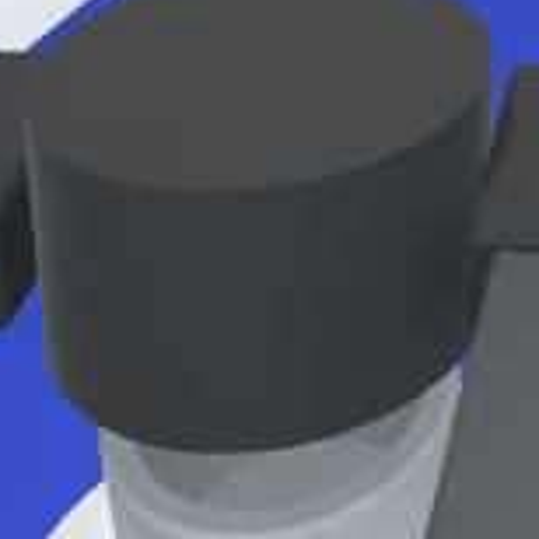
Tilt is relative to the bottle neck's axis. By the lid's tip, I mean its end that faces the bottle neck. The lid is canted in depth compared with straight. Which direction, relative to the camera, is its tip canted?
Toward the camera
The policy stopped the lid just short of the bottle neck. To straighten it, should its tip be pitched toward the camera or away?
Its tip should be pitched away from the camera.
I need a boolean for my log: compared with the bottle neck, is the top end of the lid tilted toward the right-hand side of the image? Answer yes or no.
yes
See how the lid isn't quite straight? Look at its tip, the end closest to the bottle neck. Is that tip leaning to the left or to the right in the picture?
Left
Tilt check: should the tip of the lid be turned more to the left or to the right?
right
